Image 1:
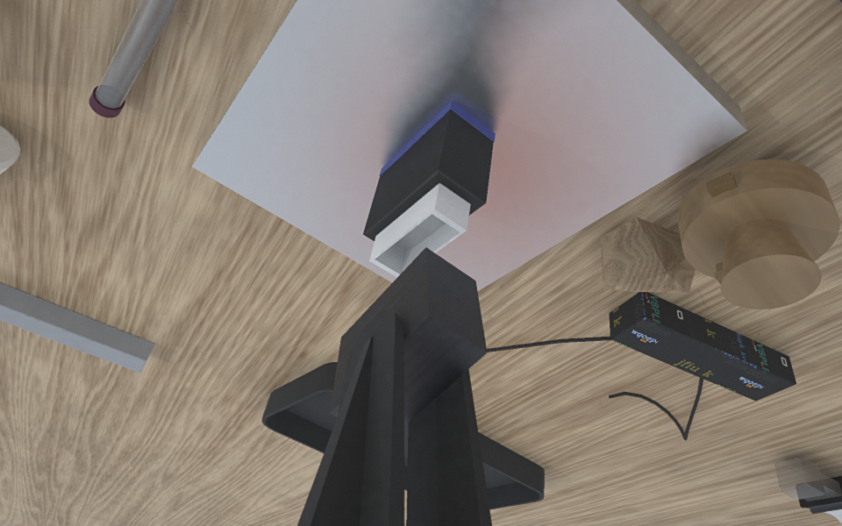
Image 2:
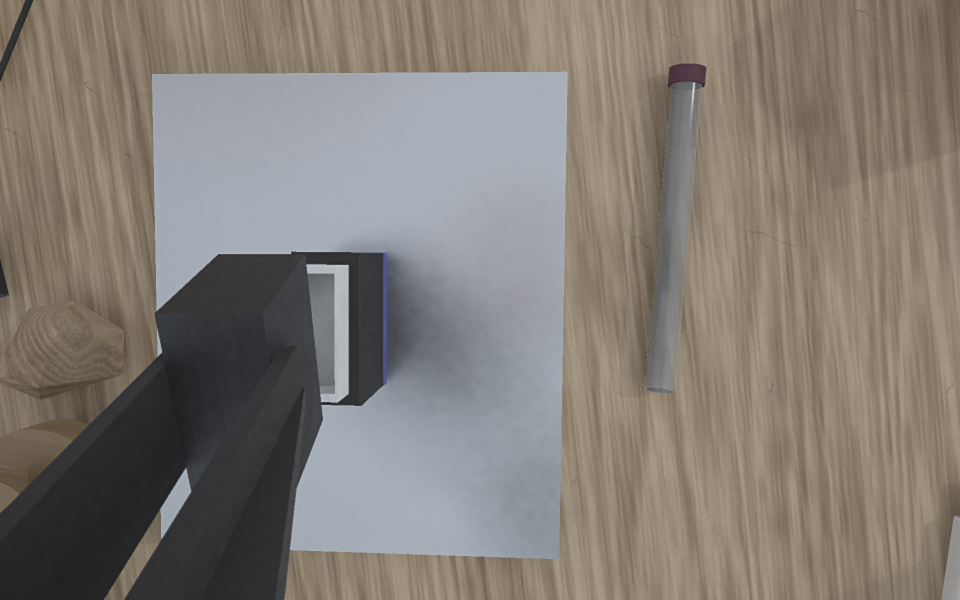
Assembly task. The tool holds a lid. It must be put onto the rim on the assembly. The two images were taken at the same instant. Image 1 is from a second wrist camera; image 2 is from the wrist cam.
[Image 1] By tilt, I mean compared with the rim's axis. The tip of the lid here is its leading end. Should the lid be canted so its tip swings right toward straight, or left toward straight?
Right

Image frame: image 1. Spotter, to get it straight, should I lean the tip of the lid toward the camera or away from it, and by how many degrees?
Toward the camera, 18.7°

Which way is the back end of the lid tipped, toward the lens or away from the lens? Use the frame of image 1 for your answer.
Toward the lens

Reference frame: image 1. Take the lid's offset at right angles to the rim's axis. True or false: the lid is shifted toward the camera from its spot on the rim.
False

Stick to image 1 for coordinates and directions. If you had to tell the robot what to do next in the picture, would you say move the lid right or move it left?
I'd say move it left.

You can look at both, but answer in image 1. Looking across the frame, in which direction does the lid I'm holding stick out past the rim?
To the right.
